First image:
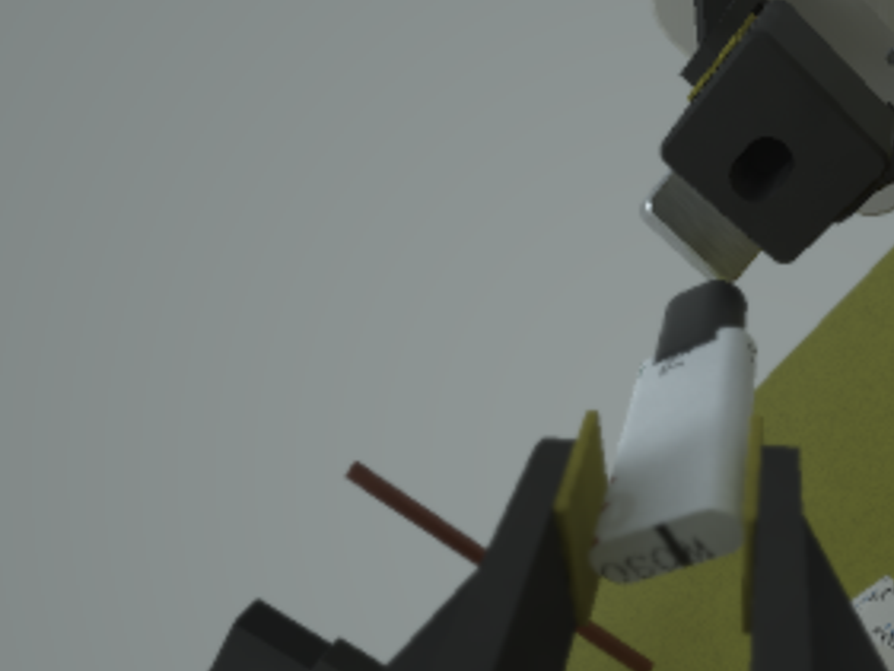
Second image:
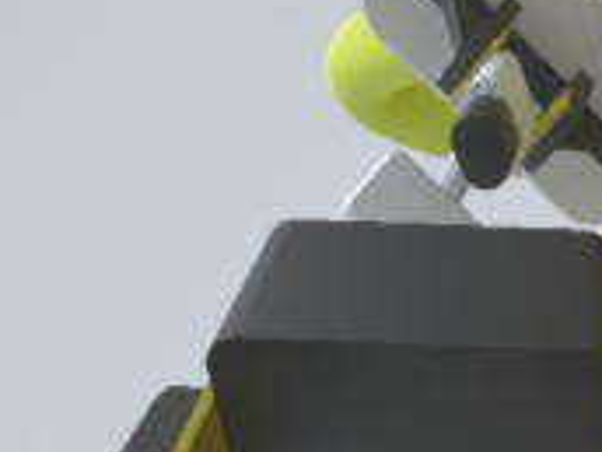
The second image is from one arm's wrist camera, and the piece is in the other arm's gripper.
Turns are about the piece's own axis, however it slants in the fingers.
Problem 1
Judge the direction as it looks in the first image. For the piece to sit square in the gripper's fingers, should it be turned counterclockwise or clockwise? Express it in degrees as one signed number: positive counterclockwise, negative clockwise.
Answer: -26
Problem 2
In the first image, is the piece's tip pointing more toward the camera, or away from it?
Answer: Away
